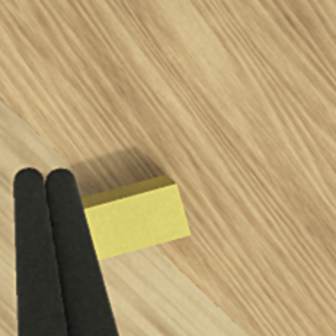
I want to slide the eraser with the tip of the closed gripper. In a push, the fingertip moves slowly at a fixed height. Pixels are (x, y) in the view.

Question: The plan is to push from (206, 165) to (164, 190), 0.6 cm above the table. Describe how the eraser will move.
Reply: It slides along with almost no turn.
